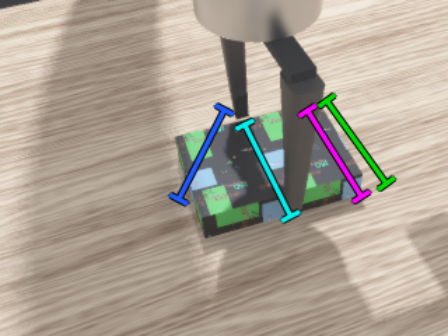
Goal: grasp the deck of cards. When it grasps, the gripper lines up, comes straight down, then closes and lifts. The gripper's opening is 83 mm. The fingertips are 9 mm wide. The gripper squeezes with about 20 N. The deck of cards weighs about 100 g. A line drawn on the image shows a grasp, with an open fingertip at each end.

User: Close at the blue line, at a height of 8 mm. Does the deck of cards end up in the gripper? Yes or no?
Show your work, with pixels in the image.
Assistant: Open fingertips: [178, 199] and [224, 109]
Way in: clear.
The fingers overlap it by 12 mm from their tips.
They meet a corner or a slope.
That's too steep for friction to hold.
Answer: No
